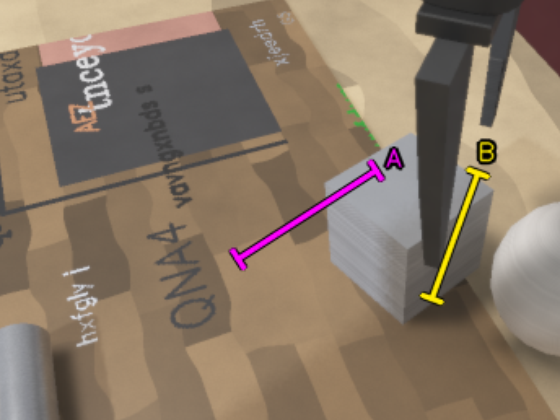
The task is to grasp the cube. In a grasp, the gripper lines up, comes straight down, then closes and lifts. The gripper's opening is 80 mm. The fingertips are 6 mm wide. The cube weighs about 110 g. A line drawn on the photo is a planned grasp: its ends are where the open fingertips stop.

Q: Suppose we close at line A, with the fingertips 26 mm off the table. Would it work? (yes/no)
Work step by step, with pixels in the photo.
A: Open fingertips: (238, 259) and (376, 170)
Way in: clear.
Between the pads: nothing. They close 7 mm to the side of it.
Answer: no
